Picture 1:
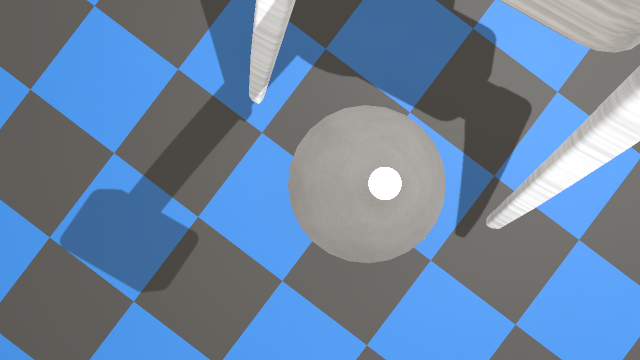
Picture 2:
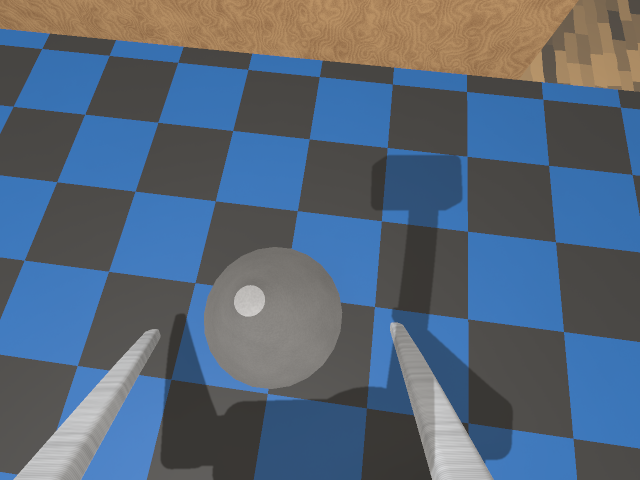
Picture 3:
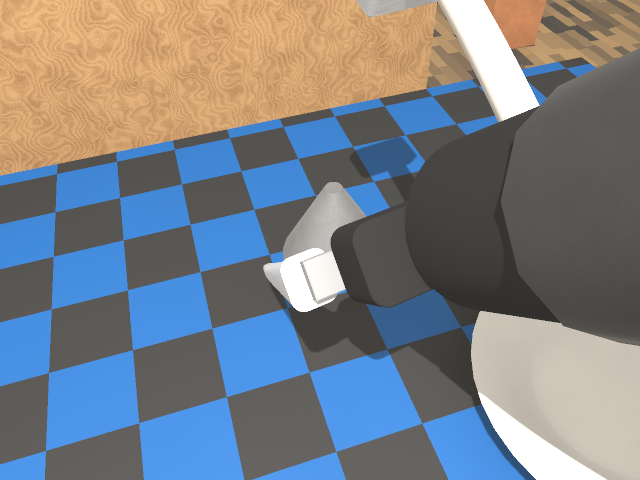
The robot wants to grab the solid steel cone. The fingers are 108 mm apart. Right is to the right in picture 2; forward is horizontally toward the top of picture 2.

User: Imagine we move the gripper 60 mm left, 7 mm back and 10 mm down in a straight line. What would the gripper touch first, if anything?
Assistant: The solid steel cone
